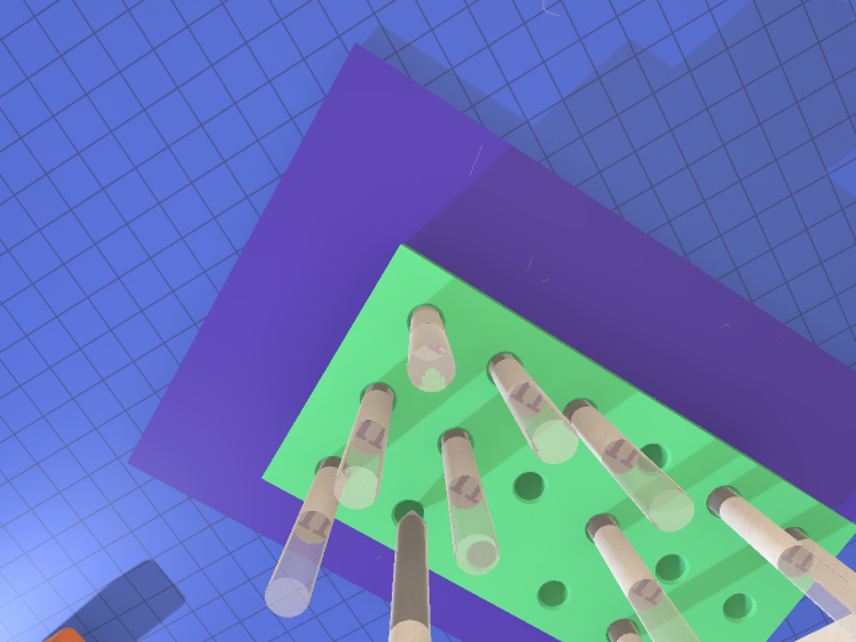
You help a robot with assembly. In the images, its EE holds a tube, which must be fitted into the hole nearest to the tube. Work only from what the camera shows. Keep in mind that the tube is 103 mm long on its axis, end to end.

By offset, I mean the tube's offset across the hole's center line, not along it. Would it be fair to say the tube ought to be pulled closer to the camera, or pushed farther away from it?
pushed
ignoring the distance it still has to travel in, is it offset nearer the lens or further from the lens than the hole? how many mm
nearer the lens, 1.2 mm
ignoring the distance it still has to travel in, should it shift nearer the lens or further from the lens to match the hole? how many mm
further from the lens, 1.2 mm
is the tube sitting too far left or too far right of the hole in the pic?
too far right
